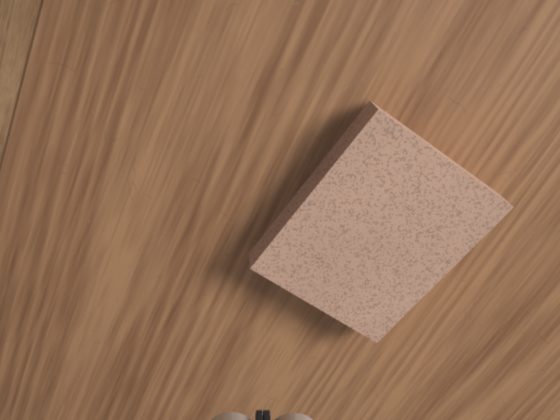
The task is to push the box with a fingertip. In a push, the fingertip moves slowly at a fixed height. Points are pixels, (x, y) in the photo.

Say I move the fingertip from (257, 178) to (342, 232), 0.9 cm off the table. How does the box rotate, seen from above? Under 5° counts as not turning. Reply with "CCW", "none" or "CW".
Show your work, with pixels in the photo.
In the photo, it goes mostly right.
The center of mass is at (373, 231).
The push's line passes below the center of mass.
Pushing right, below the center of mass, turns it counterclockwise.
Answer: CCW
